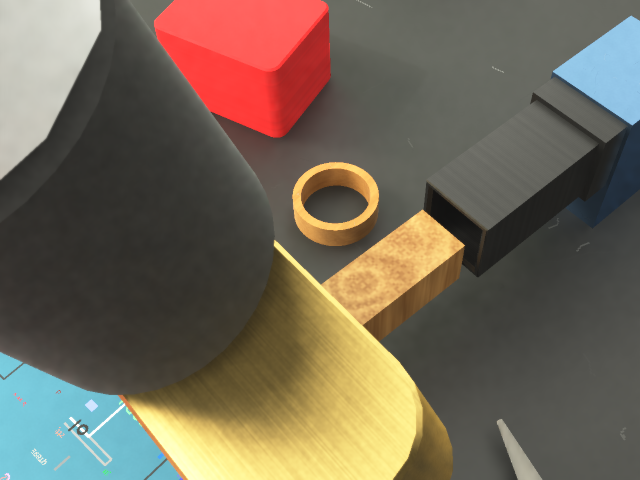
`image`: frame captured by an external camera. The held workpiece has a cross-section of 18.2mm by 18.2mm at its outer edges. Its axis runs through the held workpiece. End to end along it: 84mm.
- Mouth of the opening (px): (451, 229)
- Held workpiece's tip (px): (441, 244)
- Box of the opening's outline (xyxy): [426, 189, 480, 268]
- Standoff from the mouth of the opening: 3.8 mm
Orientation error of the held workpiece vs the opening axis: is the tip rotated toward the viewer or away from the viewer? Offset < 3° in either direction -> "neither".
neither
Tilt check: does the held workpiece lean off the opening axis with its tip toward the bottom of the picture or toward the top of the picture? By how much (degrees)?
0°
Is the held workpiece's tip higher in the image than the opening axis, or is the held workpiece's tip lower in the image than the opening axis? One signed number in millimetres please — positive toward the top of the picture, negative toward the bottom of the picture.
-1.5
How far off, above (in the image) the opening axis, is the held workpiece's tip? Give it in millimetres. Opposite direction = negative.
-1.5
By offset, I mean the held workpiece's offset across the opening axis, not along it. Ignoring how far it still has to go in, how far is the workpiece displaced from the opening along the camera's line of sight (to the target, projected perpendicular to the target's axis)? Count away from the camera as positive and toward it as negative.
+4.4 mm
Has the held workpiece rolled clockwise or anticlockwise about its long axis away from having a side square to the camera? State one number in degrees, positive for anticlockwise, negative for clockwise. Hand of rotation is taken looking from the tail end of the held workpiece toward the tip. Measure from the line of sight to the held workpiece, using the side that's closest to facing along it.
24
